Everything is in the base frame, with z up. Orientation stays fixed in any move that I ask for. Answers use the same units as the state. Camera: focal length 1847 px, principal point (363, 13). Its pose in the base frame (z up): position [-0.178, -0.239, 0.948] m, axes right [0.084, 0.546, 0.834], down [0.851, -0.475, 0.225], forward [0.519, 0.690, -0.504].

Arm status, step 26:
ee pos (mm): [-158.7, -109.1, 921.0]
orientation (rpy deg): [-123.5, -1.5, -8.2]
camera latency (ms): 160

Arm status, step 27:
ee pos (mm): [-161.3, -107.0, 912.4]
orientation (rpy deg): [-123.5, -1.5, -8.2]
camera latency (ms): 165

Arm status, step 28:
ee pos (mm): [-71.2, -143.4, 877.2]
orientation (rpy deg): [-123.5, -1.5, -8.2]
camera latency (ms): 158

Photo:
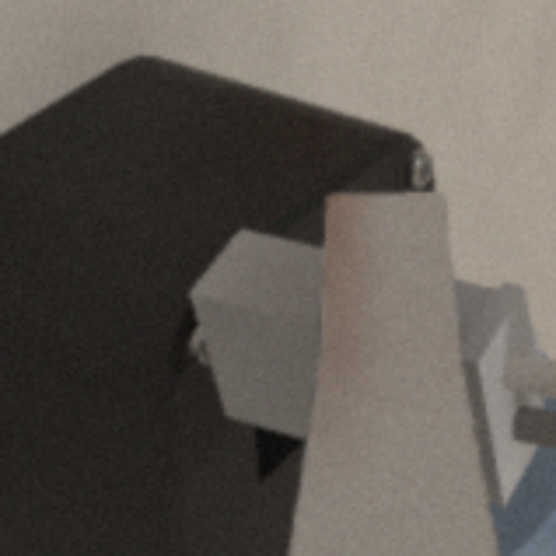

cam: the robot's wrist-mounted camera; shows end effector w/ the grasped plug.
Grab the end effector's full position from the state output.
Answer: [-71.2, -143.4, 877.2]
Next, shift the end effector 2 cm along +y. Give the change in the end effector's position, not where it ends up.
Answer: [0.0, 20.0, 0.0]
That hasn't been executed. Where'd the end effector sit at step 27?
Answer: [-161.3, -107.0, 912.4]
